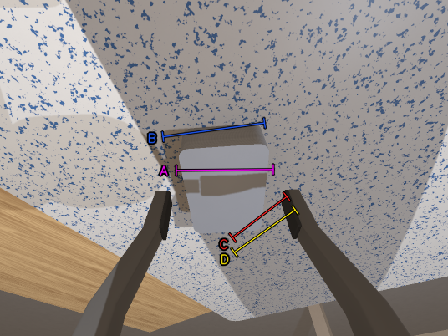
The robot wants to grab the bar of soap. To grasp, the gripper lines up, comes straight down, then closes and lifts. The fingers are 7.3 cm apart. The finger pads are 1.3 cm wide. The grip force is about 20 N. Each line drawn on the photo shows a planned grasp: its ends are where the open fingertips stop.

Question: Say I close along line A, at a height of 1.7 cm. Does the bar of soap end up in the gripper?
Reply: Yes.
